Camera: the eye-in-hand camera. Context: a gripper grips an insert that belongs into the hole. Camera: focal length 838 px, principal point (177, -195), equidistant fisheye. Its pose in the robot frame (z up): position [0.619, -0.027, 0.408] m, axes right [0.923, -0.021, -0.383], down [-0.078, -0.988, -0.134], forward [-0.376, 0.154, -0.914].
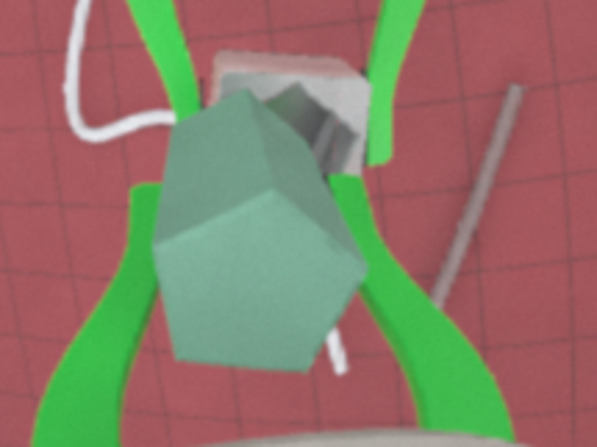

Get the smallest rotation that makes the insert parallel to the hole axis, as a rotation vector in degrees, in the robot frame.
[0, 1, 0]
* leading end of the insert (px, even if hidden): (235, 153)

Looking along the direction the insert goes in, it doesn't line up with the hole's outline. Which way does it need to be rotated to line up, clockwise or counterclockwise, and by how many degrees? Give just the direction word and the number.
counterclockwise 3

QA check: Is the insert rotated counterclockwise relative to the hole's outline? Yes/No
No
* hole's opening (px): (289, 152)
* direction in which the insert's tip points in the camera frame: [0.03, 0.15, 0.99]

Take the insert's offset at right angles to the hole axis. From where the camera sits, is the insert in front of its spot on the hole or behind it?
in front

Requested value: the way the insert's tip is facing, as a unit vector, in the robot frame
[-0.36, 0.00, -0.93]
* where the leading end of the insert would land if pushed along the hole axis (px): (235, 150)
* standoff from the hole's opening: 2.8 mm

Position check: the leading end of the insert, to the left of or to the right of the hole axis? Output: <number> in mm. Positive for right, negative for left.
-12.3

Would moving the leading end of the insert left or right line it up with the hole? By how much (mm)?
right, 12.3 mm
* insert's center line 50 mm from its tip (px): (246, 222)
